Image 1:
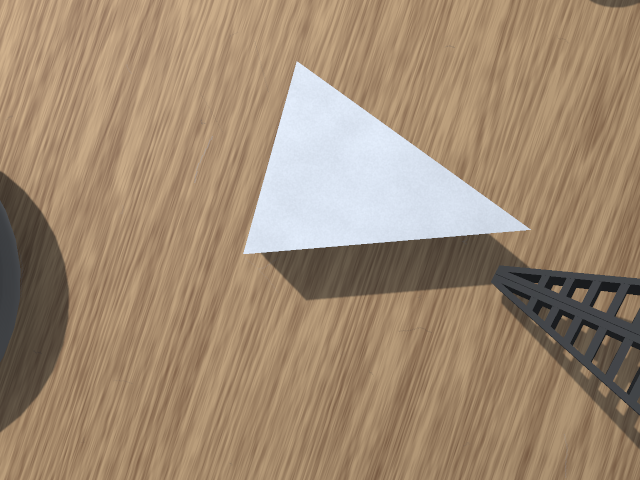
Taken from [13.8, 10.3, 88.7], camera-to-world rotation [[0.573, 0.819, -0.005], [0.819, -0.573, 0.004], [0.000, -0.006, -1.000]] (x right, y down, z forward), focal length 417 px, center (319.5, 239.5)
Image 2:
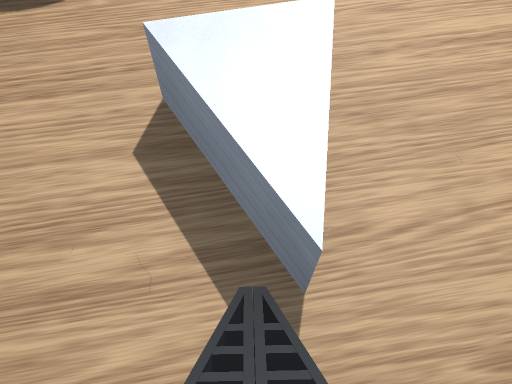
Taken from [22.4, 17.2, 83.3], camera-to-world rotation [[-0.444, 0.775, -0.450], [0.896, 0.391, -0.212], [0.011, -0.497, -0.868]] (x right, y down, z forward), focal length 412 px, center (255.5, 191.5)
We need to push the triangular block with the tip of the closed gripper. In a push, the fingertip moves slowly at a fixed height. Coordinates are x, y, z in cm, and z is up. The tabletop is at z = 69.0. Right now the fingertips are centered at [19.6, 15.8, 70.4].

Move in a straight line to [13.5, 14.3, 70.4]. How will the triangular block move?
It slides, and turns counterclockwise by about 30° (seen from above).

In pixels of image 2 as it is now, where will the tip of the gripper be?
[289, 148]

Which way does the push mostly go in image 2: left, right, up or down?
up

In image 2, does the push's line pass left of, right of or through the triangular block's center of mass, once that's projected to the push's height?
Right of it
